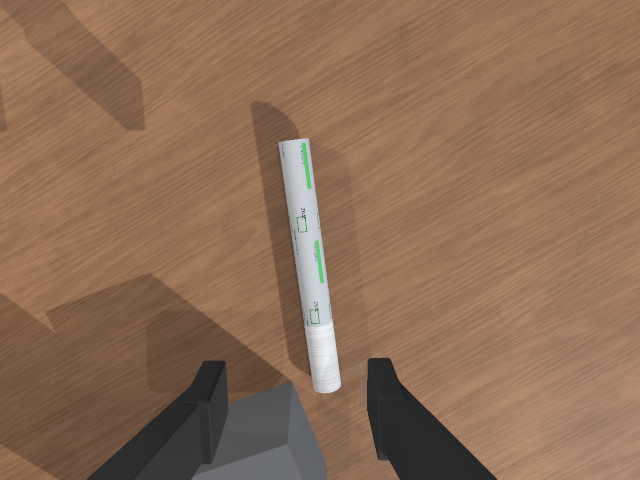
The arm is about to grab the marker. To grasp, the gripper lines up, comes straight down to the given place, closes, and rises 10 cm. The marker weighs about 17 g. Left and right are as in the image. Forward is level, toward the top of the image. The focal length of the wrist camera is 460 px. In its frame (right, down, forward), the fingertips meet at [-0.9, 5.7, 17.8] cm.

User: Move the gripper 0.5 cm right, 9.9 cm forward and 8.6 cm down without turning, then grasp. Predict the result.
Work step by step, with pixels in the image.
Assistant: Open fingertips: [258, 133] and [359, 132]
Their height above the table: 0.3 cm
Way in: clear.
The fingers overlap it by 1.3 cm from their tips.
Width at the pads: 1.5 cm
Once gripped, the pads press on it head-on.
Weight: about 17 g
Center of mass: [311, 270], 6.9 cm horizontally from the middle of where it's gripped
The pads can hold that.
Answer: It's held firmly, and lifts cleanly.

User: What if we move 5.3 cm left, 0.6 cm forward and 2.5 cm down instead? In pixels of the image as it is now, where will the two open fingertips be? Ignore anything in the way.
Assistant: [114, 347] and [239, 345]

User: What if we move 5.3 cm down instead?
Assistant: [246, 333] and [354, 332]
